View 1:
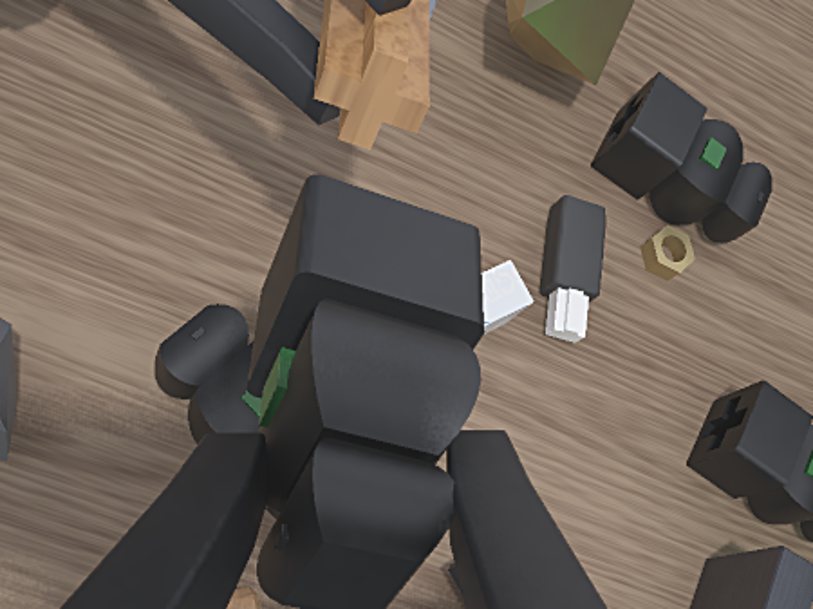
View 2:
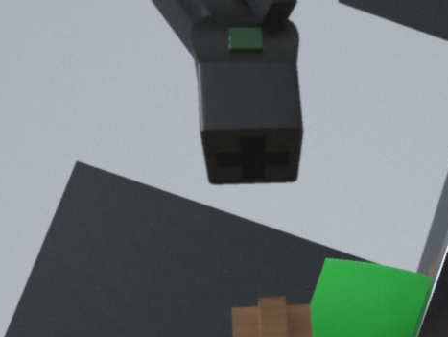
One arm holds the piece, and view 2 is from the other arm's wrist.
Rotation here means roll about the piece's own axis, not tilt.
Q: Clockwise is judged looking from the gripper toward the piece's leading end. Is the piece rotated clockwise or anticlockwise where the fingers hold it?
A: Clockwise
